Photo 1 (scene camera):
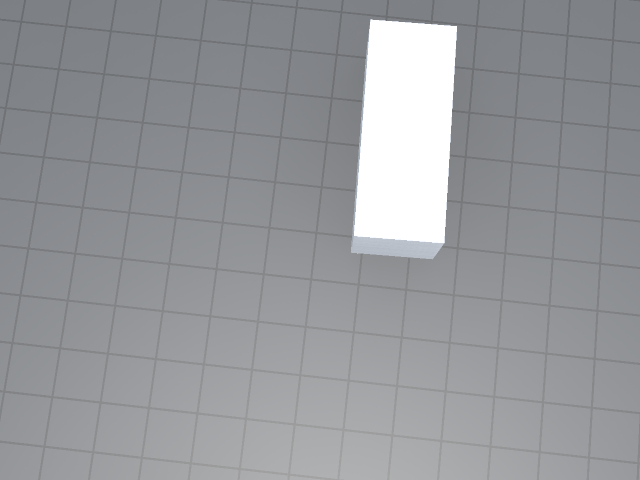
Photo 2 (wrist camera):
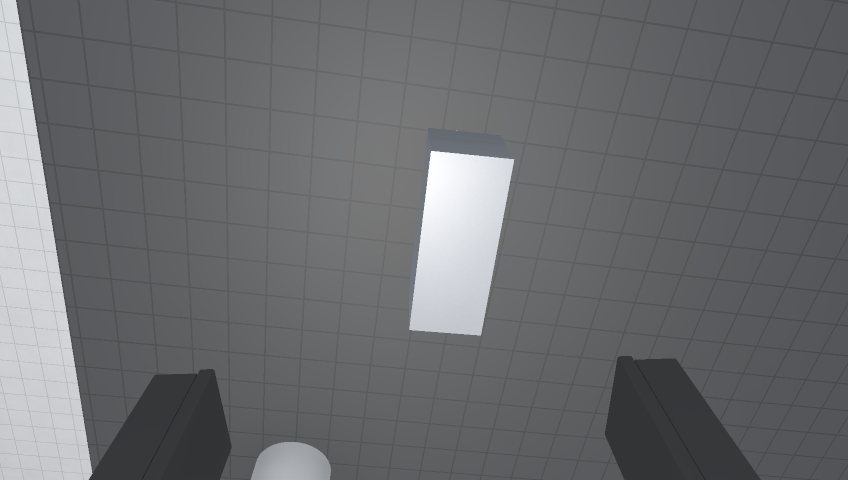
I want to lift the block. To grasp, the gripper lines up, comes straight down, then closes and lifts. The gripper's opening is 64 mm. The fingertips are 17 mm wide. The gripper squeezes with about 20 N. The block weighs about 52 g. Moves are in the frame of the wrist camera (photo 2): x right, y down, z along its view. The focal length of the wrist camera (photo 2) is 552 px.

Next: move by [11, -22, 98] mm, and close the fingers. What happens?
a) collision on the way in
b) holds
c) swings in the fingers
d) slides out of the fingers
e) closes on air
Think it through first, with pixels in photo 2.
Open fingertips: [360, 255] and [547, 250]
Their height above the table: 35 mm
Way in: clear.
Between the pads: nothing. They close 5 mm short of it.
Answer: e
